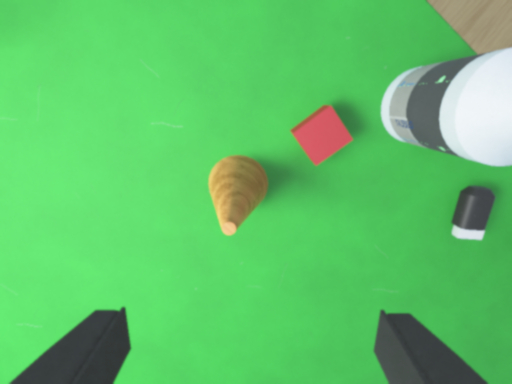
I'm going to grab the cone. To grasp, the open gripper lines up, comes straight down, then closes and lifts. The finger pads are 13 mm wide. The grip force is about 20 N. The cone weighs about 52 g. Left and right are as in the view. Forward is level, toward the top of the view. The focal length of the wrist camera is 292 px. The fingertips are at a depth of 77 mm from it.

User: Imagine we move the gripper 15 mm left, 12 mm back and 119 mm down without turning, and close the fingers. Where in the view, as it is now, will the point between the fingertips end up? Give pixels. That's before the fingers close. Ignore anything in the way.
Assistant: [232, 210]

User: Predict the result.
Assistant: It's held firmly, and lifts cleanly.

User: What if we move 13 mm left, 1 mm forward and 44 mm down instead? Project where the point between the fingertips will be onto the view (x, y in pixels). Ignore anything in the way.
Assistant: [222, 246]

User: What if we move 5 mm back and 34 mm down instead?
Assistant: [253, 272]

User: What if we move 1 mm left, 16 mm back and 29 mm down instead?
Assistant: [252, 305]

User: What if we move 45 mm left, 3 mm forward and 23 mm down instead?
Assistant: [118, 271]

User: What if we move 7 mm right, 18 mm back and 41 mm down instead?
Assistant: [272, 292]
